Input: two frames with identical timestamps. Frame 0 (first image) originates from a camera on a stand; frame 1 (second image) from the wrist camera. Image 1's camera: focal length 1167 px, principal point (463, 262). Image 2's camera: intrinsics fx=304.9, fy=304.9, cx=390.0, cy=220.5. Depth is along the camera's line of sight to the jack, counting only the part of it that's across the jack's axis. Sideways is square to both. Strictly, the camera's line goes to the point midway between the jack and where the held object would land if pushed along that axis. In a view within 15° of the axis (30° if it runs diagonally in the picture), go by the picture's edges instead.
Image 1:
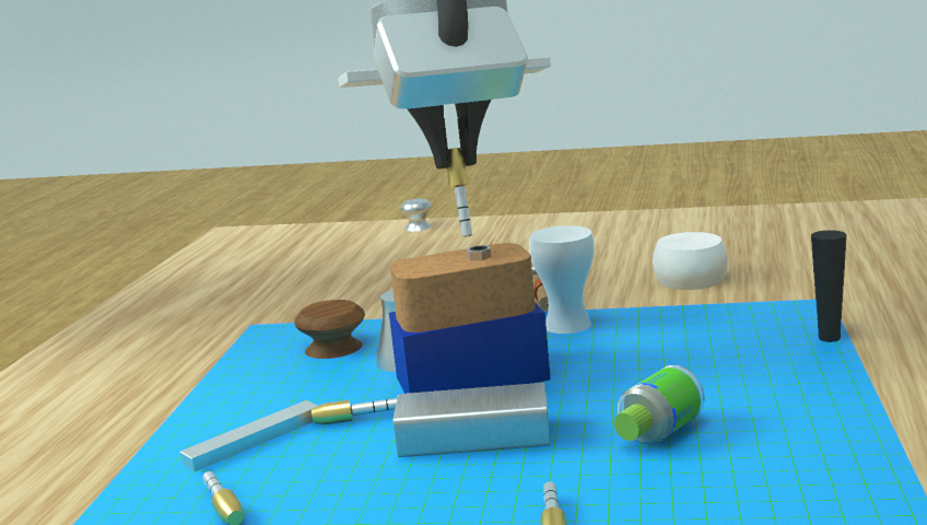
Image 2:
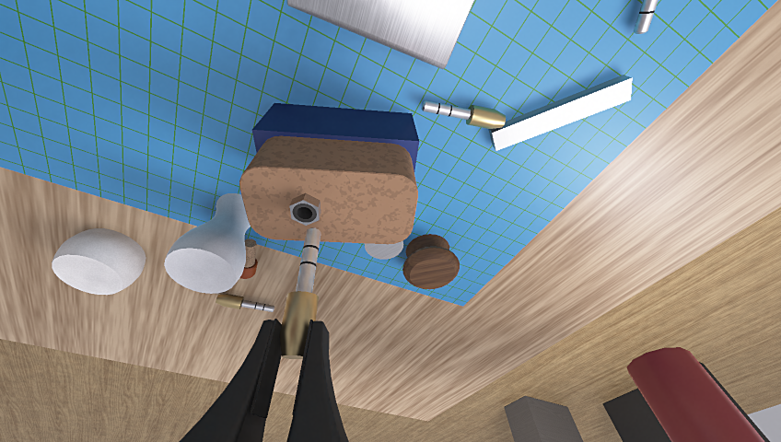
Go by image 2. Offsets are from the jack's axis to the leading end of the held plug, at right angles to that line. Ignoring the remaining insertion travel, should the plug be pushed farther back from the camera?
No.
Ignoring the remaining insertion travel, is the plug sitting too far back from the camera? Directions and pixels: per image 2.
Yes.
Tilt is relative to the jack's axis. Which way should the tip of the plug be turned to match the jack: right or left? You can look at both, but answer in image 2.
Right
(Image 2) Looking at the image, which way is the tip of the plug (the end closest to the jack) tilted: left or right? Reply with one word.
left
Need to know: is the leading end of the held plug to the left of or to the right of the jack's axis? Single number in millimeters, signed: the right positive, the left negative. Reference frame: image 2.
6
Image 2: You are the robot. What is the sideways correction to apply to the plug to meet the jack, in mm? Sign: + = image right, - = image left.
-6 mm
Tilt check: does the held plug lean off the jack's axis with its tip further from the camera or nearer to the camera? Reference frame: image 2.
Nearer
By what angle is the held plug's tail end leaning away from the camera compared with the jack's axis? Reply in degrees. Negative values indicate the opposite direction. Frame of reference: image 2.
18
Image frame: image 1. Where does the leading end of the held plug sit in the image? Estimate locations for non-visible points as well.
(467, 236)
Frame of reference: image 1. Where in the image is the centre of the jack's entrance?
(478, 248)
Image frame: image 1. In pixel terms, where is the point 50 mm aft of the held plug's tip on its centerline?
(453, 151)
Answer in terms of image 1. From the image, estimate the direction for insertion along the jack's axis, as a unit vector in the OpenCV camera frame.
[0.10, 0.95, 0.29]
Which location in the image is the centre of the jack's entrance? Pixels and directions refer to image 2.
(304, 213)
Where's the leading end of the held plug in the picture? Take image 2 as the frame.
(313, 230)
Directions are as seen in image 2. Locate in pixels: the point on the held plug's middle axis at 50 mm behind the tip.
(294, 352)
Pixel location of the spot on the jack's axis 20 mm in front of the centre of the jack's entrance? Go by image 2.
(295, 243)
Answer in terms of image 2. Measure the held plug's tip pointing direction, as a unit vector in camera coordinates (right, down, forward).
[0.00, -0.83, 0.55]
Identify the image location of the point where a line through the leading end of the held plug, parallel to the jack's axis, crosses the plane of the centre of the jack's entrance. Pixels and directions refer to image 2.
(316, 220)
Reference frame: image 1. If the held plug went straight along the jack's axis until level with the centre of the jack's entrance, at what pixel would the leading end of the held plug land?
(468, 248)
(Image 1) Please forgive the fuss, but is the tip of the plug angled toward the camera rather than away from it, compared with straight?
Yes
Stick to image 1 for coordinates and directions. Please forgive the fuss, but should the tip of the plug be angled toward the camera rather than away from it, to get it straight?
No
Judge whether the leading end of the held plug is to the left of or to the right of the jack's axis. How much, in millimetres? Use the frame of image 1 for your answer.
Left, 6 mm
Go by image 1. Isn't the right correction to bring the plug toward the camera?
Yes
